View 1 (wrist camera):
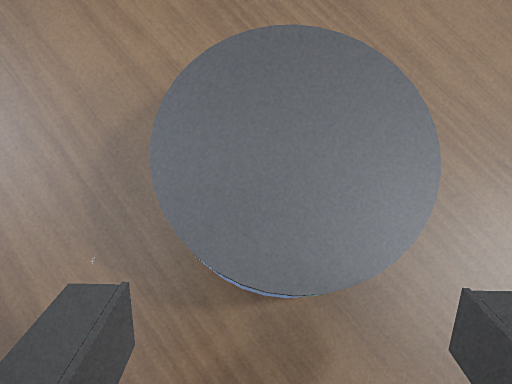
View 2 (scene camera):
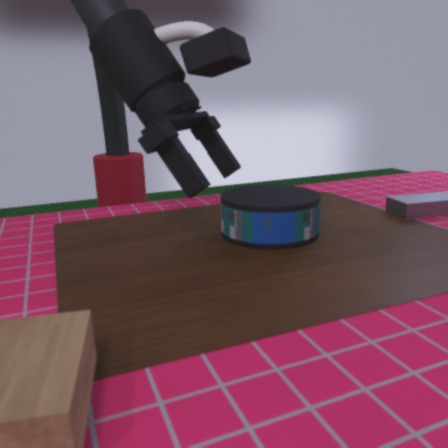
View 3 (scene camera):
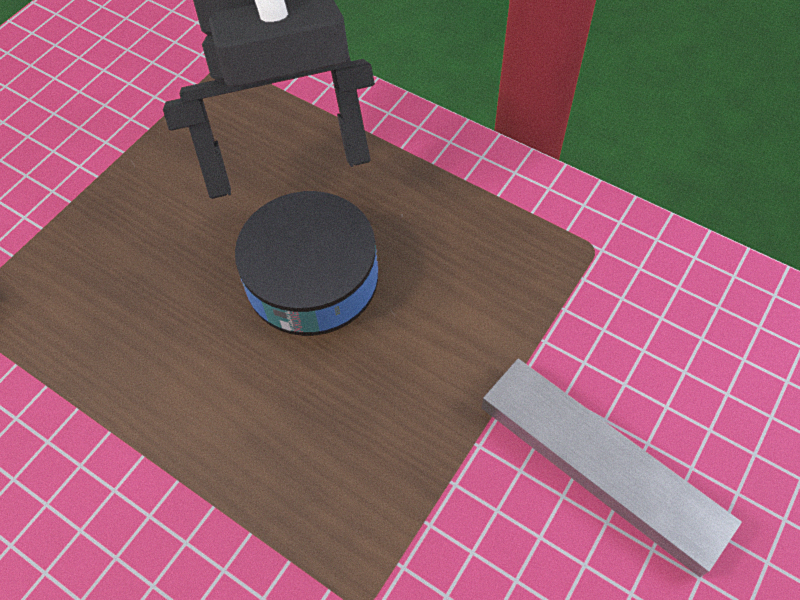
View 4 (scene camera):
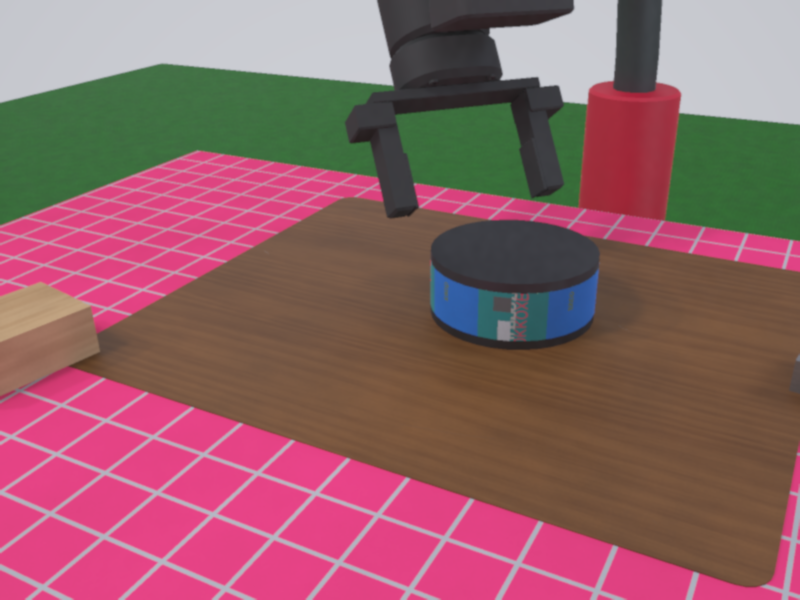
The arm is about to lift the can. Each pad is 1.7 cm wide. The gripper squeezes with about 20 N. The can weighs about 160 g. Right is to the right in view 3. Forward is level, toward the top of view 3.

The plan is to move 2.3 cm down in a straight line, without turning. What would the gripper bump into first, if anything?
Nothing
